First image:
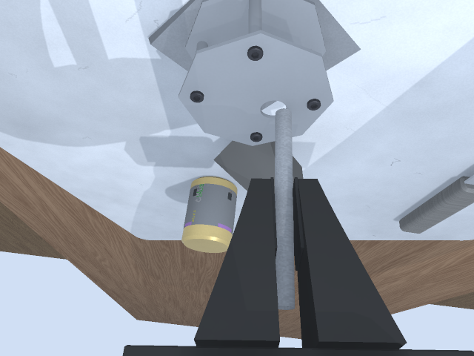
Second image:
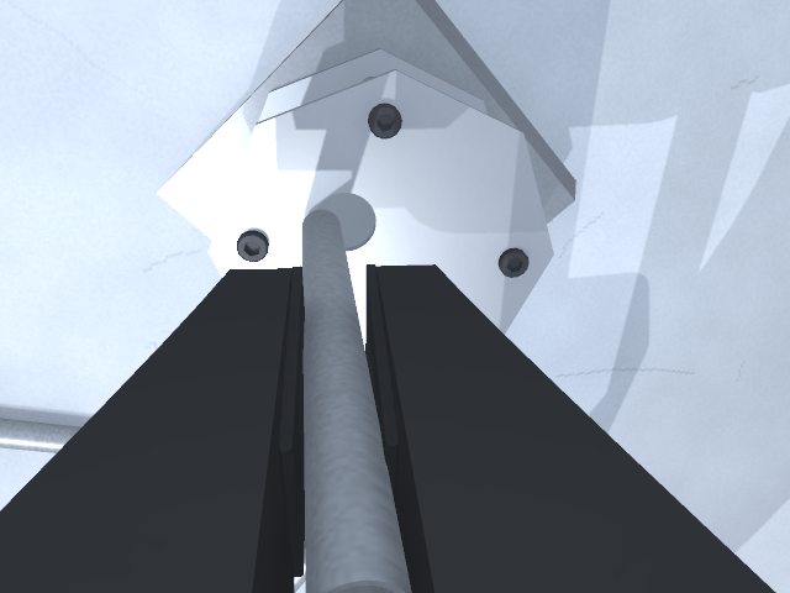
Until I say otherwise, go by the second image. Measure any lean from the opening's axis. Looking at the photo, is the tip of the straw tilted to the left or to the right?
To the left.

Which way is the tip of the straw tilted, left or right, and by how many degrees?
Left, 2 degrees

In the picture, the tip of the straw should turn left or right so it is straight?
right

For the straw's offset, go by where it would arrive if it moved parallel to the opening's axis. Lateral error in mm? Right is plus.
-4.1 mm

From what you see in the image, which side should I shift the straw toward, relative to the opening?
The right

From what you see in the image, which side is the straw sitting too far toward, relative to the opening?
The left

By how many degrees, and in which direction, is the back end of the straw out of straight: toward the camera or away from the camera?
3°, toward the camera

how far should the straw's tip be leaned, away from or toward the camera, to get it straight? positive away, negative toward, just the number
-3°
